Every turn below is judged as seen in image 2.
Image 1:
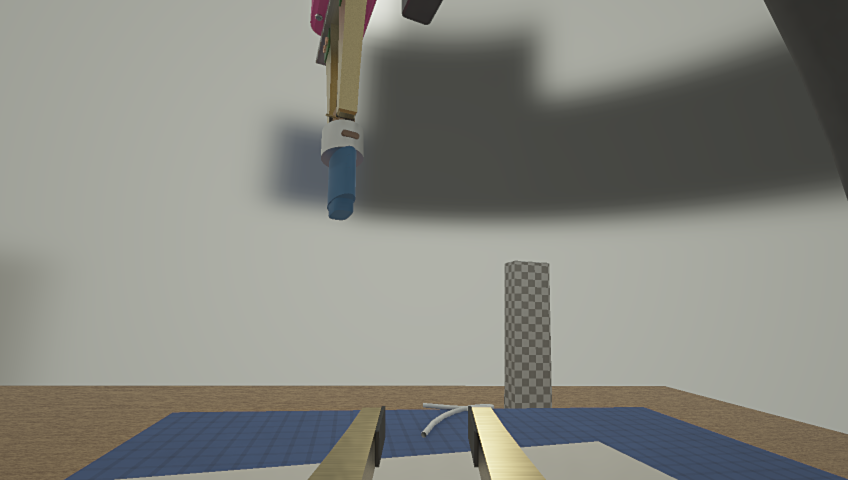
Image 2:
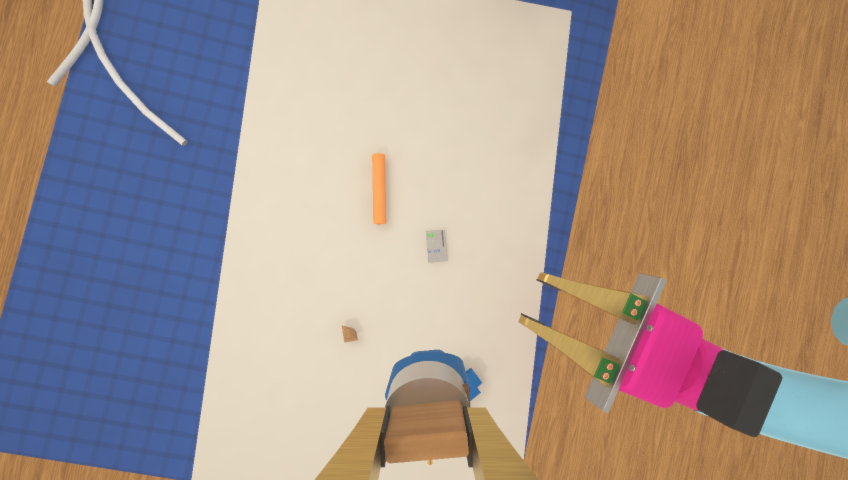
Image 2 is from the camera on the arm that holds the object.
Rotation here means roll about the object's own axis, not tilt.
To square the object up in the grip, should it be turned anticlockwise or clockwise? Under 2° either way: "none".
clockwise
